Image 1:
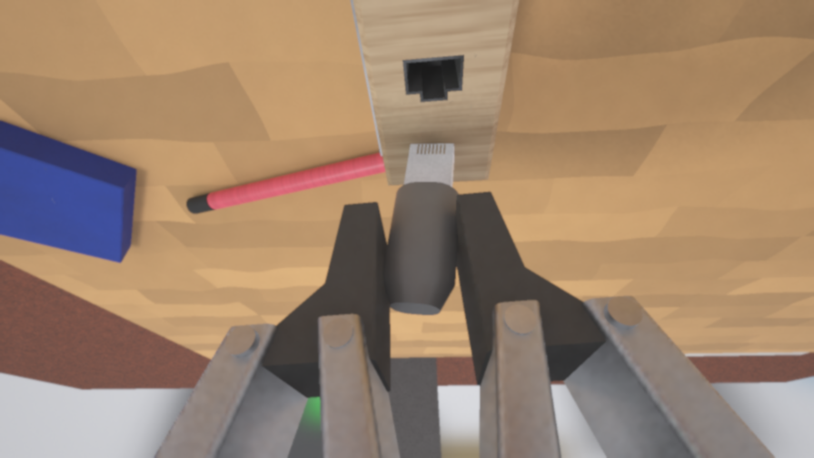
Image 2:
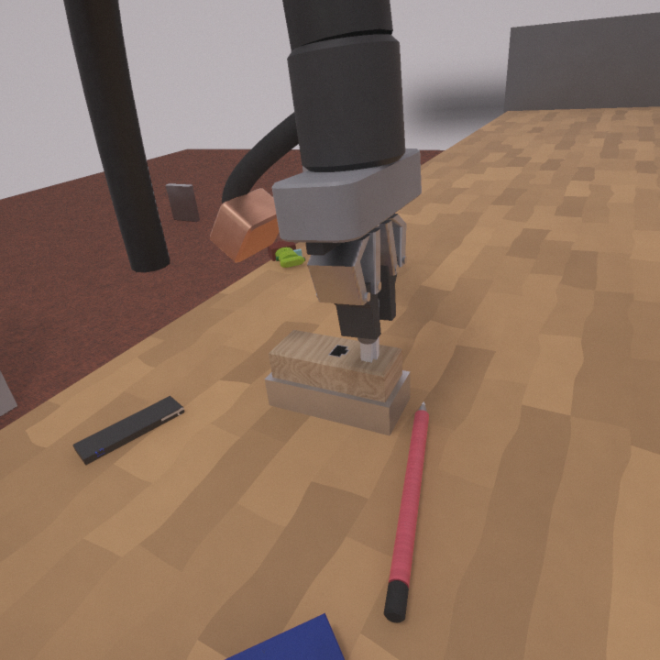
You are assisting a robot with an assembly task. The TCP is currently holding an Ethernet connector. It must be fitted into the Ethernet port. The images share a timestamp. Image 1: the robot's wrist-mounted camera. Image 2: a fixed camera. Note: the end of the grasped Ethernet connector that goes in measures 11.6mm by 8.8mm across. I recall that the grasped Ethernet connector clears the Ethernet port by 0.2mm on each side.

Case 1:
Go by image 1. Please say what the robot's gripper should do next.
Tilt the Ethernet connector's rear end 8° right and 4° closer to the camera, pivoting on its tip. Twist it 3° clockwise, as seen from its rear end. Move the Ethernet connector 0.0017 m right and 0.0211 m closer to the camera. Then slide it straight in.
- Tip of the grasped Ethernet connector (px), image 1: (432, 152)
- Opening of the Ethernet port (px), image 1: (433, 75)
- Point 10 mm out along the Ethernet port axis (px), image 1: (436, 101)
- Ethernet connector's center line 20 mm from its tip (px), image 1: (426, 211)
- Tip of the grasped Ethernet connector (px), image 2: (369, 355)
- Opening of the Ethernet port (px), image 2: (338, 350)
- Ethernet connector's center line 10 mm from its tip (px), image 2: (368, 343)
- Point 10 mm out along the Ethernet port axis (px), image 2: (337, 337)
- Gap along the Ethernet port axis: 0.0011 m
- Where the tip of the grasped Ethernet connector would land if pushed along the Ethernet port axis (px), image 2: (369, 357)
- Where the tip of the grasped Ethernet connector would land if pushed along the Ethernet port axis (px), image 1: (432, 149)
